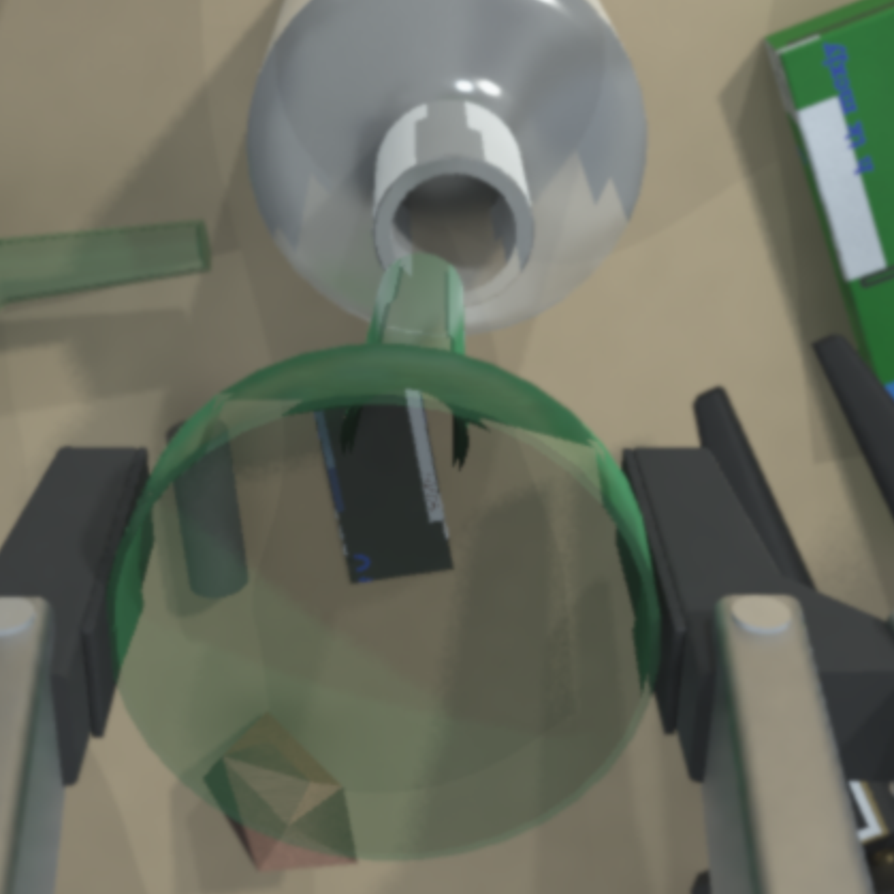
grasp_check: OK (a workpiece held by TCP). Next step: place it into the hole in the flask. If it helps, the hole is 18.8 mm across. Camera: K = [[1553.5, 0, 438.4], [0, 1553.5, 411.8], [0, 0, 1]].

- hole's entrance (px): (453, 234)
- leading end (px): (421, 292)
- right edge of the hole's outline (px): (516, 231)
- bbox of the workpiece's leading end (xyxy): [379, 253, 462, 330]
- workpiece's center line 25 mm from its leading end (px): (412, 371)
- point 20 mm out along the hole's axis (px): (457, 283)
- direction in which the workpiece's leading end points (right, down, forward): [0.03, -0.43, 0.90]
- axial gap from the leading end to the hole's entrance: 31.6 mm
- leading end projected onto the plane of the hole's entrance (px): (419, 212)
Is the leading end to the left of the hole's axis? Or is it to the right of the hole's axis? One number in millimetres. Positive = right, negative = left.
-4.9
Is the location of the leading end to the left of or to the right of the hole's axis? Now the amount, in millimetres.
left, 4.9 mm
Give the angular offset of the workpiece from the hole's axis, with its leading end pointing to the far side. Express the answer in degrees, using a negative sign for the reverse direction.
0.6
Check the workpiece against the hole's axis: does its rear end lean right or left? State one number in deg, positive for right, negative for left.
-2.7
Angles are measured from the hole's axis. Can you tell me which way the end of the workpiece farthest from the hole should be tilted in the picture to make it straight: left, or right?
Right
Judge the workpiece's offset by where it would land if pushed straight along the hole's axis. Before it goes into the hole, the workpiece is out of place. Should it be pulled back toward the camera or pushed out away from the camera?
Pushed out
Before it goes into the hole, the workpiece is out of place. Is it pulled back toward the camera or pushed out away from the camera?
Pulled back
